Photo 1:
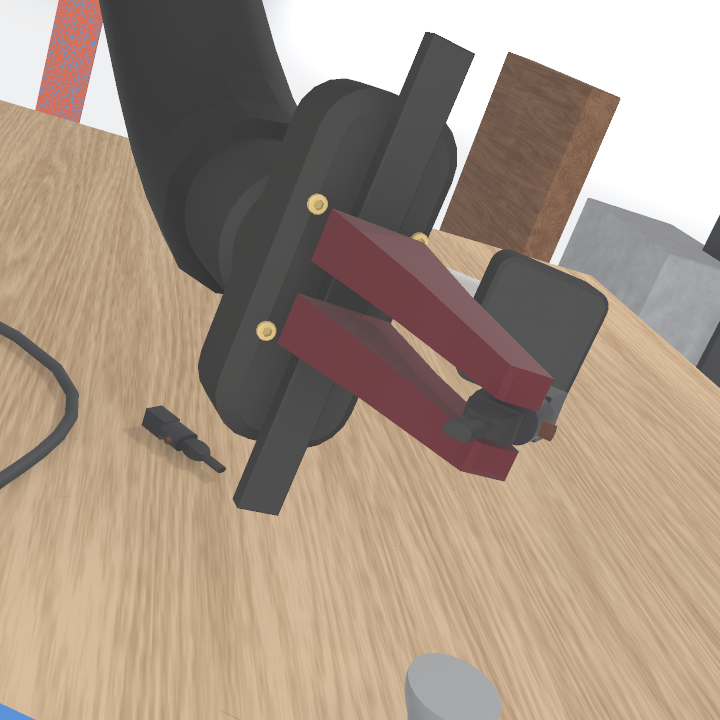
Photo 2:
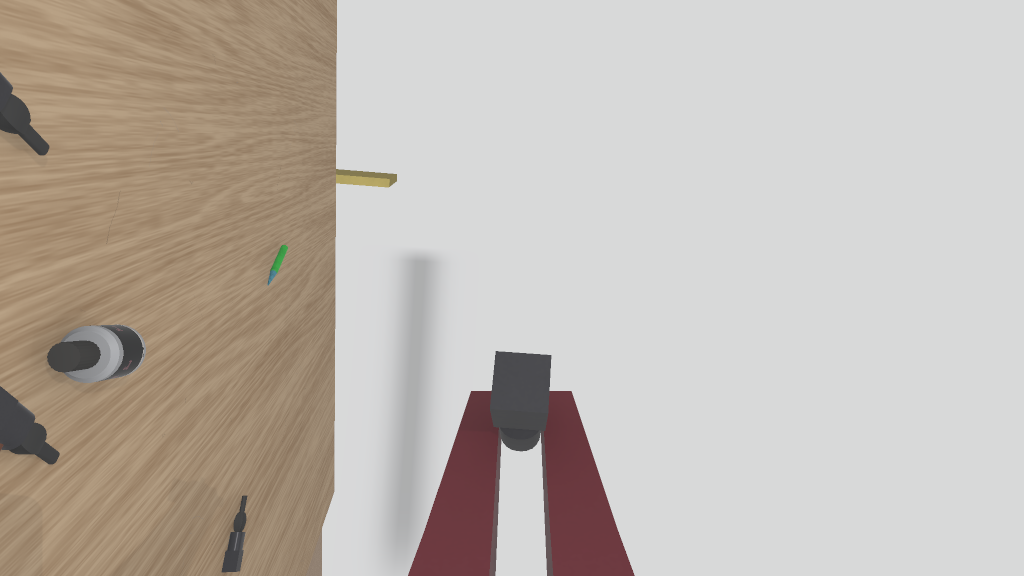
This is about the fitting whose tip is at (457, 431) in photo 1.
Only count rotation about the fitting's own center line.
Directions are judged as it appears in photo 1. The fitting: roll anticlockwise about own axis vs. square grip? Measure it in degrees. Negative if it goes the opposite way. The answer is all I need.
+4

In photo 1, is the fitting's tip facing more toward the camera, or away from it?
Toward

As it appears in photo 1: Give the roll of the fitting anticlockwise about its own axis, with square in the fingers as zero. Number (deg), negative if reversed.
+4
